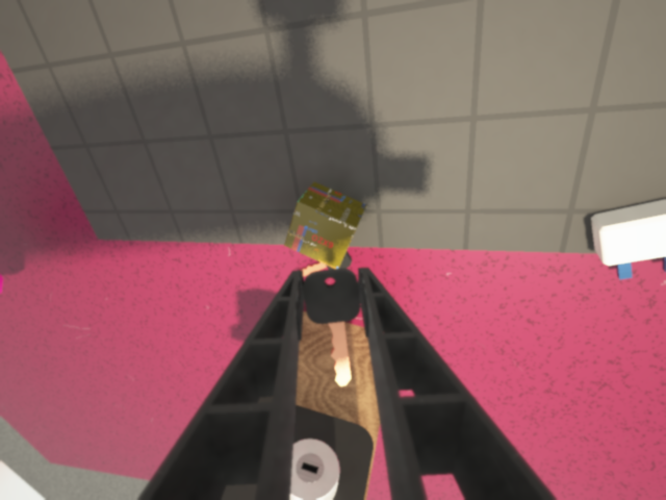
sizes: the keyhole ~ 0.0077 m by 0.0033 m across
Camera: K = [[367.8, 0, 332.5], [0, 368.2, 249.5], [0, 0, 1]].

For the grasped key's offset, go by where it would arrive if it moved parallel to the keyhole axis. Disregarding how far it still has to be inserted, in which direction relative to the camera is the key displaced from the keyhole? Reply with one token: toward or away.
away
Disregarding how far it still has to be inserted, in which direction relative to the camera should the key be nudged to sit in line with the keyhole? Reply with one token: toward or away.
toward
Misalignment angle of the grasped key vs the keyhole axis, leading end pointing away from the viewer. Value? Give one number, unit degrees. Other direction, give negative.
-16
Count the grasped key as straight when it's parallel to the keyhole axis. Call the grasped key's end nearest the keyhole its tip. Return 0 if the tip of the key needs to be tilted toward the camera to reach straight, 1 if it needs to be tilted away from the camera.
1
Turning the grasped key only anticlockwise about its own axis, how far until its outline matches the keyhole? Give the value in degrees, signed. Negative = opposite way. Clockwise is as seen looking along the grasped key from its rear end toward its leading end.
-17
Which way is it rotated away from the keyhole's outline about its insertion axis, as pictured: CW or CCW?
CCW
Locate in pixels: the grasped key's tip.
(342, 383)
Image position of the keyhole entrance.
(309, 467)
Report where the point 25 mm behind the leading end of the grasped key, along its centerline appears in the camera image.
(336, 330)
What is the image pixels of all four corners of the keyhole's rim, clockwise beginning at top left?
(303, 461), (318, 466), (316, 474), (300, 468)
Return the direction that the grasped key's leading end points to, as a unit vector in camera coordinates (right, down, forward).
[0.11, 0.95, 0.29]
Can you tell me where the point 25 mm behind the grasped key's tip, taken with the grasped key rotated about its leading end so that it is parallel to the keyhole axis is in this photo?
(349, 342)
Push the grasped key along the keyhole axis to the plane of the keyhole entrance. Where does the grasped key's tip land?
(332, 445)
